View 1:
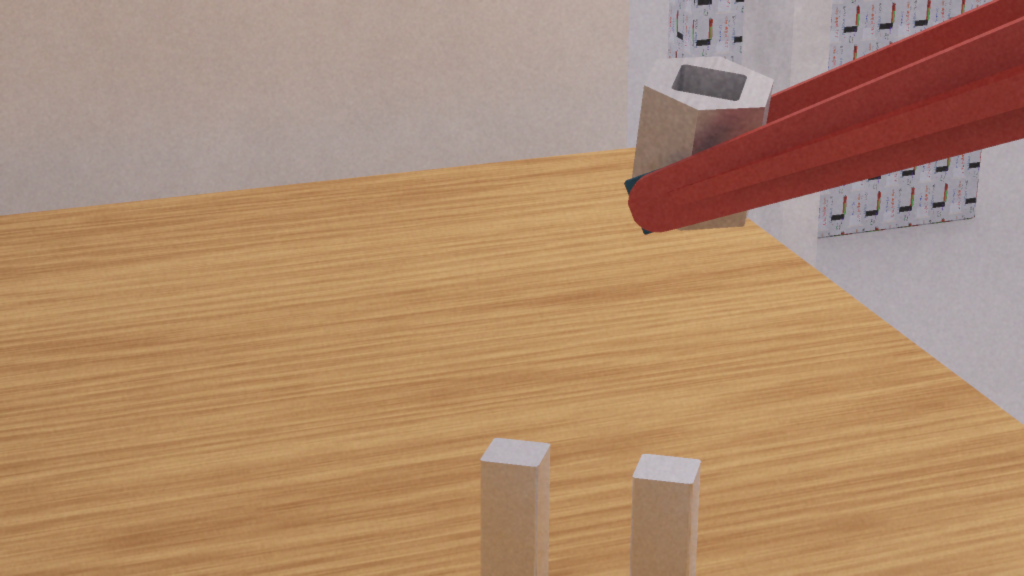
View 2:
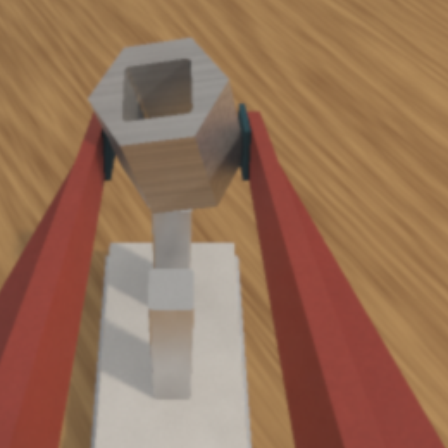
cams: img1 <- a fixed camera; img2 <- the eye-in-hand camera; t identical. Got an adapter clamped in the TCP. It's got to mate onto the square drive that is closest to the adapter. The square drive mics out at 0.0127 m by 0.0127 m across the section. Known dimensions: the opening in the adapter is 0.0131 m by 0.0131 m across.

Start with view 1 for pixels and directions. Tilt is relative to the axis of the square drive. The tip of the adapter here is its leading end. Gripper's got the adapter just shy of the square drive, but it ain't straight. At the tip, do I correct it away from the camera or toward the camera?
Toward
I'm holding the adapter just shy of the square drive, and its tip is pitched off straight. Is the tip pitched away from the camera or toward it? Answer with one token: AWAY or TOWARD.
AWAY
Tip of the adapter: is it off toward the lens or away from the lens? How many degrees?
Away from the lens, 12.5°
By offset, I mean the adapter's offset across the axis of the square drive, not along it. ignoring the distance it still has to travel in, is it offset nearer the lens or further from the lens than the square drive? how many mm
further from the lens, 3 mm
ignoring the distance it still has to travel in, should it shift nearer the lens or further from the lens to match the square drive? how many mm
nearer the lens, 3 mm
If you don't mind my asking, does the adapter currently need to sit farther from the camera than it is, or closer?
closer
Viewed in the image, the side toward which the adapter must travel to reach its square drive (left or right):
Left
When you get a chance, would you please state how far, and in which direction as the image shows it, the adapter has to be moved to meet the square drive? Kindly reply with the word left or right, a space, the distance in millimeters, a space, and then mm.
left 3 mm
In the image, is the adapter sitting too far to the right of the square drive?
Yes
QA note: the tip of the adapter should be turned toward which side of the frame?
Right
